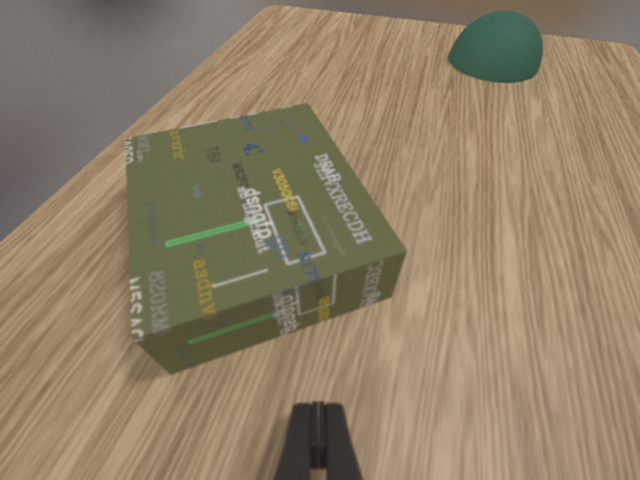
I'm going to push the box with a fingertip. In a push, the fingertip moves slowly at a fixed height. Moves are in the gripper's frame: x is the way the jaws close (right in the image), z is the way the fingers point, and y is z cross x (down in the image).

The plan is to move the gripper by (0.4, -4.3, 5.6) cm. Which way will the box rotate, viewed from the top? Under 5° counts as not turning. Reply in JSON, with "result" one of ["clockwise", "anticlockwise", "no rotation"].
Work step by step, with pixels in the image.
The push goes from (318, 411) to (326, 235).
In the image, it goes mostly up.
The center of mass is at (251, 214). Projected to the push's height, it's at (254, 225).
The push's line passes right of the center of mass.
Pushing up, right of the center of mass, turns it counterclockwise.
Answer: {"result": "anticlockwise"}

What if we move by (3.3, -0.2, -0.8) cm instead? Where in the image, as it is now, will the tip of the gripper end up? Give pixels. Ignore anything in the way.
(434, 425)

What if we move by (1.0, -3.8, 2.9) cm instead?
(346, 264)
